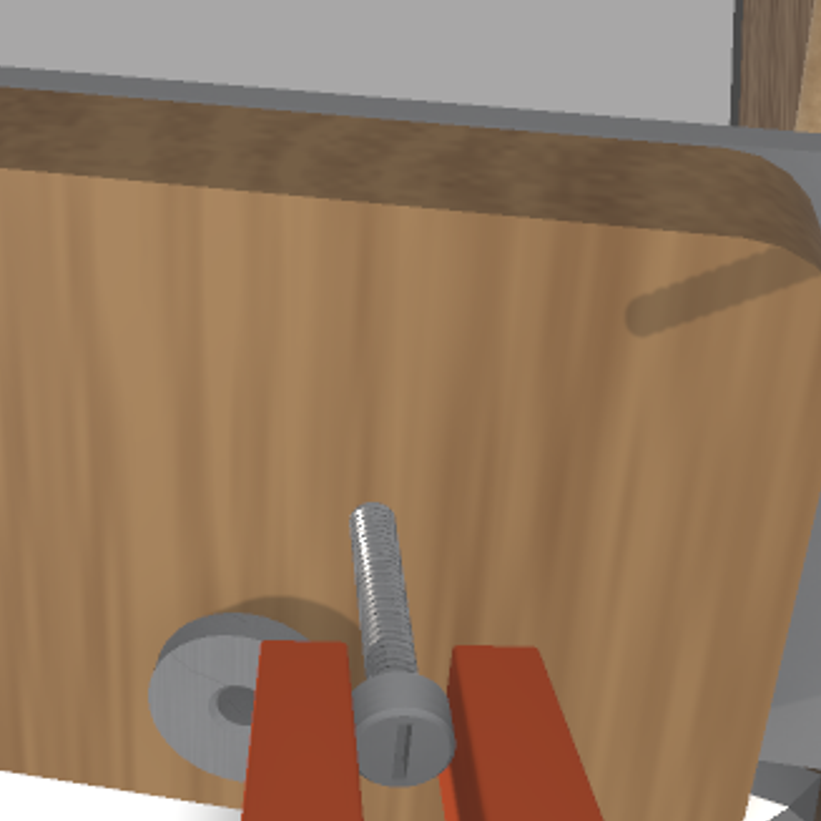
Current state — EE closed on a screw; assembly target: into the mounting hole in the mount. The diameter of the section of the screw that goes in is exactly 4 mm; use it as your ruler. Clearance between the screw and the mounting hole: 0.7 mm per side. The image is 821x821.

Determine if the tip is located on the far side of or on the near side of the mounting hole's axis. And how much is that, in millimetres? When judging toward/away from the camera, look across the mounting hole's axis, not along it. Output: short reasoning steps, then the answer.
Tip at (371, 519), mounting hole at (240, 711)
Gap along the axis ≈ 11.9 mm
Pushed straight in, it lands at (387, 444)
Its miss has a component of 294.6 px to the near side
Scale that way ≈ 8.05 px/mm
Offset = 294.6 / 8.05 = 36.6 mm
So: Near side, 36.6 mm
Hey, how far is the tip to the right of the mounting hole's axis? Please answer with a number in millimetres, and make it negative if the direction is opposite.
7.4
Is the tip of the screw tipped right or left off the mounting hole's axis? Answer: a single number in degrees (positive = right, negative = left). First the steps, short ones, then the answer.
Tip at (371, 519)
20 mm back along its center line: (393, 682)
If it were straight, that would be at (338, 675)
The difference has a component of 54.7 px right
At about 13.65 px/mm, that's 54.7 / 13.65 = 4.0 mm
Its back end leans asin(4.0 / 20) = 12° that way, so its tip points left
So: -12
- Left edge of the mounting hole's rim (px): (215, 704)
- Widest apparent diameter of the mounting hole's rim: 51 px
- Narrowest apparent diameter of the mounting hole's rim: 38 px
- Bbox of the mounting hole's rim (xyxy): [215, 691, 265, 730]
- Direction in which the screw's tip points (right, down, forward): [0.00, -0.48, 0.88]
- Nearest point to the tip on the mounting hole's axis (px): (216, 794)
